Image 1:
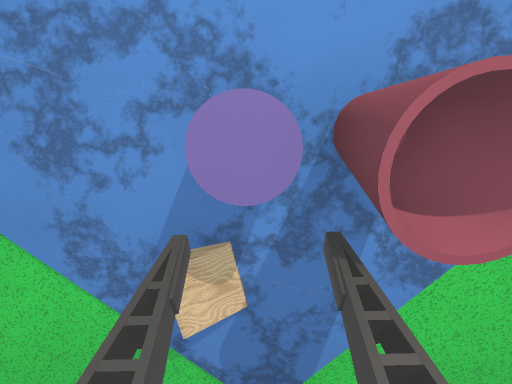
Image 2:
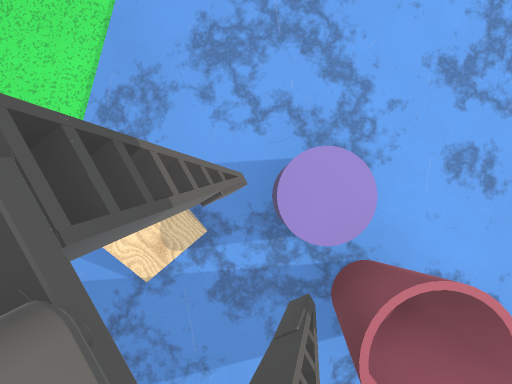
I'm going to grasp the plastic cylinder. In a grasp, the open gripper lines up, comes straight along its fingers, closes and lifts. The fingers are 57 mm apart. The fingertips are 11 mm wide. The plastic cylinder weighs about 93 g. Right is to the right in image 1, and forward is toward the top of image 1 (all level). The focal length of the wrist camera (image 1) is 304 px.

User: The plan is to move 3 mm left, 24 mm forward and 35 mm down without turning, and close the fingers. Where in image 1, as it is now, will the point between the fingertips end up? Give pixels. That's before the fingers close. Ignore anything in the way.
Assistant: (251, 166)

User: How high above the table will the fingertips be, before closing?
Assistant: 30 mm

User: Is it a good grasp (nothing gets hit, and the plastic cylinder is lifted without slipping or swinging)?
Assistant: Yes
